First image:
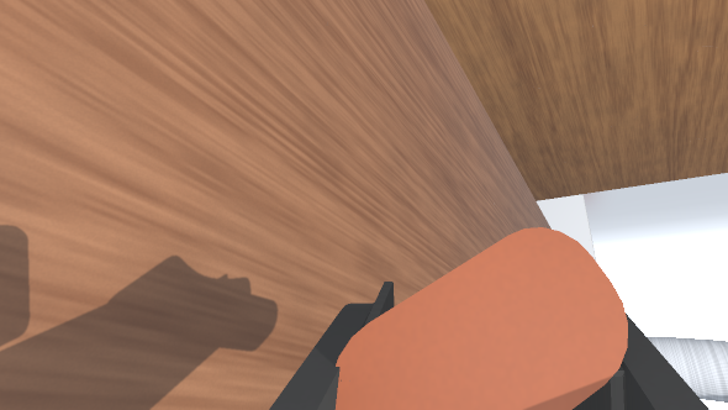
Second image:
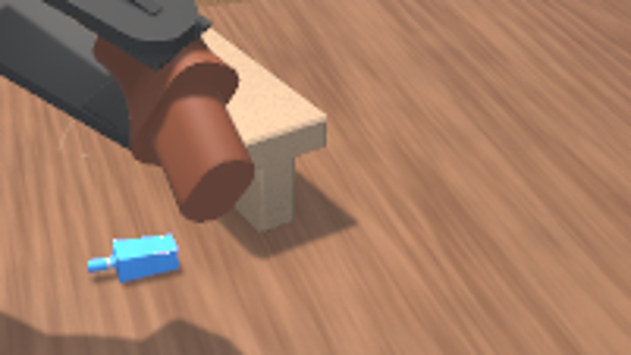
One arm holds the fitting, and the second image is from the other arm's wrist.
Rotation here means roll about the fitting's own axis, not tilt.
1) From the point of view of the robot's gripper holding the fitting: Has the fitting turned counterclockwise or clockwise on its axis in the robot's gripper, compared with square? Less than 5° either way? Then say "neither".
Counterclockwise
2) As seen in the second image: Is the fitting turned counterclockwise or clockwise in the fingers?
Clockwise
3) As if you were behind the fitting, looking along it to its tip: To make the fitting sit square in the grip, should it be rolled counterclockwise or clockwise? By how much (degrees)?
Clockwise, 29°
